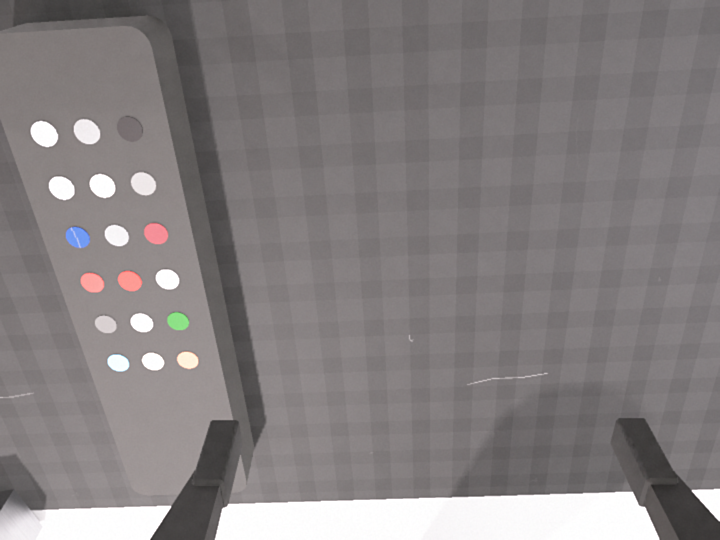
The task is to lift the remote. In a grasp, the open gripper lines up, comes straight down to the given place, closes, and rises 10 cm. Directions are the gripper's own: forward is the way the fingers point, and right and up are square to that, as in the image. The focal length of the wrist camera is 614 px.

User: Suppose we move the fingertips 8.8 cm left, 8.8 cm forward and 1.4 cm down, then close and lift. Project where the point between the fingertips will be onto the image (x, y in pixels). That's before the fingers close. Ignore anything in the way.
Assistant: (137, 269)

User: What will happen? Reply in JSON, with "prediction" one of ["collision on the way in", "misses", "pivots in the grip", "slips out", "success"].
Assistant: {"prediction": "success"}
